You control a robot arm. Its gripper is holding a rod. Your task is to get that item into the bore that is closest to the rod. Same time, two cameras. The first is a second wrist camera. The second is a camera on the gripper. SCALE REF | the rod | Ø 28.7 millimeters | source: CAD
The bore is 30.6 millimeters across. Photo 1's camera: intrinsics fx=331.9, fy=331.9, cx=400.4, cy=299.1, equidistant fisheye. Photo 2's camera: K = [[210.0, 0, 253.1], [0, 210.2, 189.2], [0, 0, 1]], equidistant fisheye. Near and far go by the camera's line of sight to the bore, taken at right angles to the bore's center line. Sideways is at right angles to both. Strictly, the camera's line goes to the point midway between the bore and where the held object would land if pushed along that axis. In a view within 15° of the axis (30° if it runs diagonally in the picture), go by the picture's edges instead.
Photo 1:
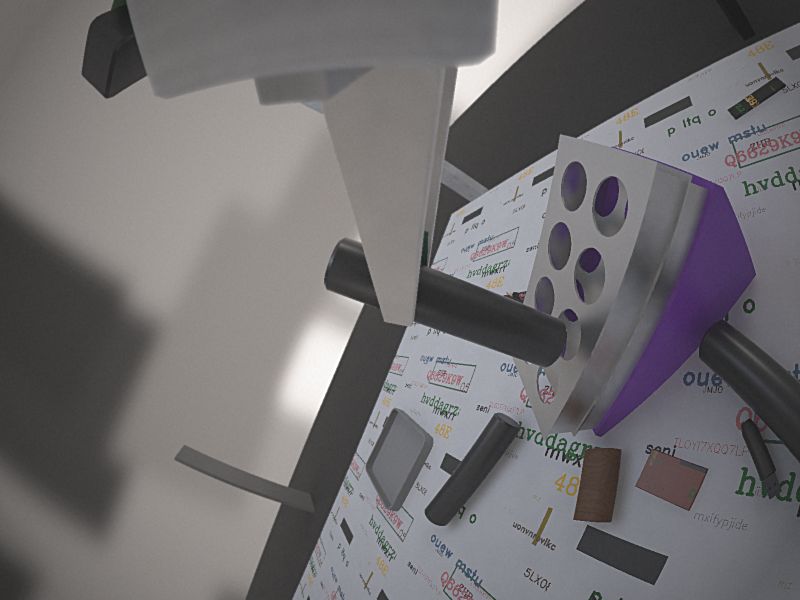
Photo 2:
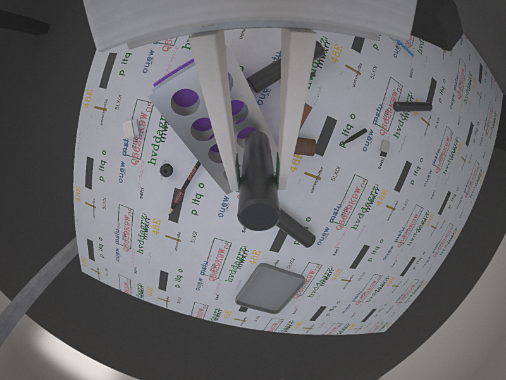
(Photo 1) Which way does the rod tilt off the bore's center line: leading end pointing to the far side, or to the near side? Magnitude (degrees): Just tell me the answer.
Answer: far side, 3°
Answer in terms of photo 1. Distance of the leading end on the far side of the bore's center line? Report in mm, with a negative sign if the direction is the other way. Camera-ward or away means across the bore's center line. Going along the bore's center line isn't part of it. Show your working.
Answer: Photo 1: leading end at (553, 344), bore at (566, 334)
Photo 2: leading end at (256, 141), bore at (249, 138)
Let g be the gap along the axis, d the offset away from photo 1's camera, and s the offset downward in photo 1
s ≈ 5.4 mm
In photo 1 it looks 7.6 mm out along the axis: 0.85 g + 0.52 d - 0.01 s = 7.6
In photo 2 it looks 6.5 mm across the axis (right is positive): -0.75 d + 0.66 s = 6.5
Solving: g = 11.4 mm, d = -3.9 mm
Answer: -3.9
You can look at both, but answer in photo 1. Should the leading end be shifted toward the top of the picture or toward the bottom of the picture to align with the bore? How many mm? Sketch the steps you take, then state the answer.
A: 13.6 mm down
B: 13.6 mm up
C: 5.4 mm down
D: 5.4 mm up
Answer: Leading end at (553, 344), bore at (566, 334)
Gap along the axis ≈ 11.3 mm
Pushed straight in, it lands at (570, 343)
Its miss has a component of 9.3 px toward the bottom of the picture
Scale that way ≈ 1.72 px/mm
Offset = 9.3 / 1.72 = 5.4 mm
Answer: D
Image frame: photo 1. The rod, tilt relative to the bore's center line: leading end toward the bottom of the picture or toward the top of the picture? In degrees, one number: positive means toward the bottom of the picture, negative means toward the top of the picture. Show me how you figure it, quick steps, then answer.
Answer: Leading end at (553, 344)
50 mm back along its center line: (476, 314)
If it were straight, that would be at (470, 344)
The difference has a component of 29.3 px toward the top of the picture
At about 1.91 px/mm, that's 29.3 / 1.91 = 15.3 mm
Its back end leans asin(15.3 / 50) = 18° that way, so its leading end points toward the bottom of the picture
Answer: 18
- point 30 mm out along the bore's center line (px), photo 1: (521, 334)
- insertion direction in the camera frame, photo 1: [1.00, 0.04, 0.05]
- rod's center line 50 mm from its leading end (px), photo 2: (257, 161)
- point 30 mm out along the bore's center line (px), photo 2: (255, 152)
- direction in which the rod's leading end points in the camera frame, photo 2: [0.00, -0.58, 0.82]
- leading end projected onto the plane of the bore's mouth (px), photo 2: (254, 136)
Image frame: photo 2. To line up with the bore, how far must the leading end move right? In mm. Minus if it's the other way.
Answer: -6.5
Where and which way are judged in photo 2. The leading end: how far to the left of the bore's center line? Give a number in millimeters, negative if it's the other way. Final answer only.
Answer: -6.5
